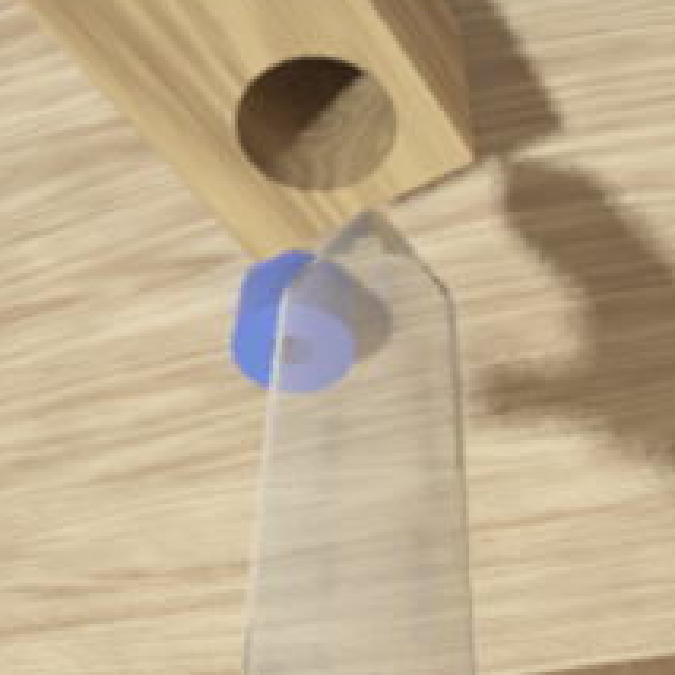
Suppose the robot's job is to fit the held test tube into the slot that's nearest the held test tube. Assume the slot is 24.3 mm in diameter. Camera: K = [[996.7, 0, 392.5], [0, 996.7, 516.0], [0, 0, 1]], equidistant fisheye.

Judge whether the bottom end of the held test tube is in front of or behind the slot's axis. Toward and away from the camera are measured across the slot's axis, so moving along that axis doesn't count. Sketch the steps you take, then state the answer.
Leading end at (370, 225), slot at (315, 126)
Gap along the axis ≈ 10.8 mm
Pushed straight in, it lands at (371, 185)
Its miss has a component of 55.2 px away from the viewer
Scale that way ≈ 5.44 px/mm
Offset = 55.2 / 5.44 = 10.1 mm
So: behind
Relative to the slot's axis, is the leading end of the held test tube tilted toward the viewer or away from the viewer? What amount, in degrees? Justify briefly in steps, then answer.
If it were straight, the held test tube would be seen about 37° from end-on
It's seen about 37° from end-on
Its rear end leans 37 - 37 = 0°
So: 0 degrees
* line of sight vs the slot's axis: 31 degrees
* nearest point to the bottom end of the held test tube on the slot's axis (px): (311, 165)
